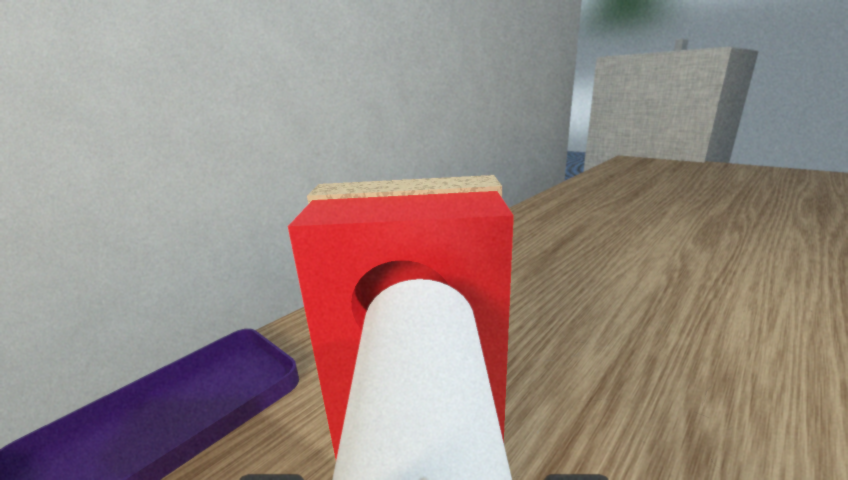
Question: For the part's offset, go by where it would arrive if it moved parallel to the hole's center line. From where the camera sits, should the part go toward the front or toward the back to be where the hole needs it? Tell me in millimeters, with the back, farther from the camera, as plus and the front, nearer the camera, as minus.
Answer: +2 mm
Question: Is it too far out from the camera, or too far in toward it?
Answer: Too far in toward the camera, 2 mm.
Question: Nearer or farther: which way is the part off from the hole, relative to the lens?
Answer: Nearer
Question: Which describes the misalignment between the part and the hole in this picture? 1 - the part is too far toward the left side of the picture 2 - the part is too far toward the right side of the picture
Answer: 2
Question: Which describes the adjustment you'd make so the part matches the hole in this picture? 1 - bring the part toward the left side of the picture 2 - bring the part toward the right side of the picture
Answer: 1
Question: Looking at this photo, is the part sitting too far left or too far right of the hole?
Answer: It's sitting too far right.
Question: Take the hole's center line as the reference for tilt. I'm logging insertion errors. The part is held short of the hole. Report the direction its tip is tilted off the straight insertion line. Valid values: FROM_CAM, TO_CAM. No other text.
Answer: TO_CAM
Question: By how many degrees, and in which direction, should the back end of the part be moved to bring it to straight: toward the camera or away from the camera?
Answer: 2°, toward the camera
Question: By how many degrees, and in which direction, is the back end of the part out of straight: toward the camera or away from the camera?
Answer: 2°, away from the camera
